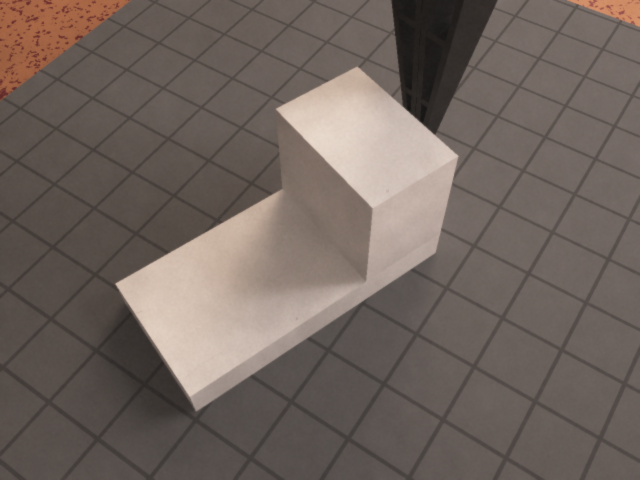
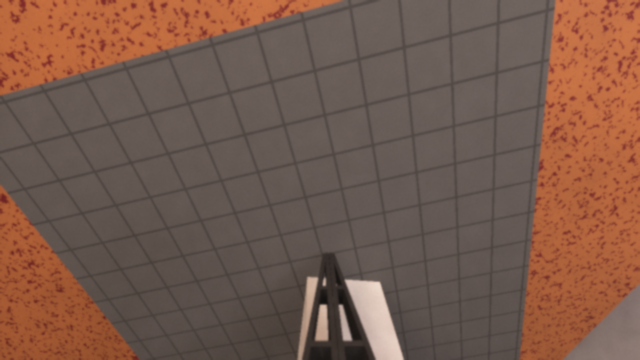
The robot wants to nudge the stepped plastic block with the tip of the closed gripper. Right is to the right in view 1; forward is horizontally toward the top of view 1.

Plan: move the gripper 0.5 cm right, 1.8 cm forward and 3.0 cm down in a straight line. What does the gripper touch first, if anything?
The table
